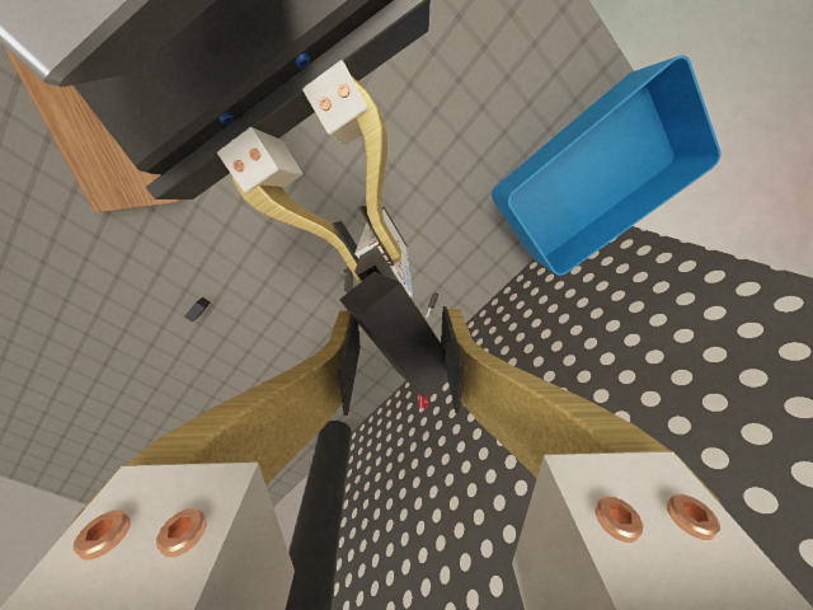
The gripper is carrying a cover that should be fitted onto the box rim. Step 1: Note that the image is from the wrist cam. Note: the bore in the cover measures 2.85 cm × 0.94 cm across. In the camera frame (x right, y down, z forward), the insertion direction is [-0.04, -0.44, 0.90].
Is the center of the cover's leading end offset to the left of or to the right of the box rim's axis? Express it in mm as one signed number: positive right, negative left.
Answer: 1.4
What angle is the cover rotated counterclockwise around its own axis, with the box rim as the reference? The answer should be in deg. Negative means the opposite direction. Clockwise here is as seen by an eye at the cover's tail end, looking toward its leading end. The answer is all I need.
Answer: 1
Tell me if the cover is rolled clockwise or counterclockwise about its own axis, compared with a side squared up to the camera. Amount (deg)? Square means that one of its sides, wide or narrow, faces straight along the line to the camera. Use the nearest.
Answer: 14° clockwise
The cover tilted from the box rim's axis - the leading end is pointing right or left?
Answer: left
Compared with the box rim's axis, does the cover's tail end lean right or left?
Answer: right
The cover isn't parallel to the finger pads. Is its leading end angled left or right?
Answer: left
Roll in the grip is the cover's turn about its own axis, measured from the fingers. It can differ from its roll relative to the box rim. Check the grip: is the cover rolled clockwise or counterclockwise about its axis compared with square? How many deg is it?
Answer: 33° counterclockwise
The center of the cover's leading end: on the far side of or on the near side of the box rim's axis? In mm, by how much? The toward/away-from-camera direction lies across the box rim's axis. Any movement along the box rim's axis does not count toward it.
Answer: 2.5 mm to the near side
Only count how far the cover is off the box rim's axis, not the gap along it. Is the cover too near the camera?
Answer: Yes
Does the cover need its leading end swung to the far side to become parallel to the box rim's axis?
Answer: no
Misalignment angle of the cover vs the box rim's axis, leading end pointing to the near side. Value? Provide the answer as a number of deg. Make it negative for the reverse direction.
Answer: -13
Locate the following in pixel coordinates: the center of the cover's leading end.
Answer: (385,324)
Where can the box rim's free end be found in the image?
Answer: (383,295)
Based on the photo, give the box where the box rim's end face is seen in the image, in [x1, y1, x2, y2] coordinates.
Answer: [354, 260, 410, 326]
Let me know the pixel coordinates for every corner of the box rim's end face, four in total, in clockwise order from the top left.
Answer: (354,271), (374,260), (410,316), (392,326)
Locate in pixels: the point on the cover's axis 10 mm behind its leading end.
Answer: (399,334)
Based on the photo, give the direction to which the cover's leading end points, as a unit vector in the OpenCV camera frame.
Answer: [-0.44, -0.24, 0.86]
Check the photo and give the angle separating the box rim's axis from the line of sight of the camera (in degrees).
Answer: 25
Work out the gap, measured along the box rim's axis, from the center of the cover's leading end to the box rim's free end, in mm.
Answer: 27.3
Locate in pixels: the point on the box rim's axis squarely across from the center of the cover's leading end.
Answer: (381,330)
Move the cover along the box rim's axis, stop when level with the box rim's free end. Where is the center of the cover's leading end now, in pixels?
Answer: (387,289)
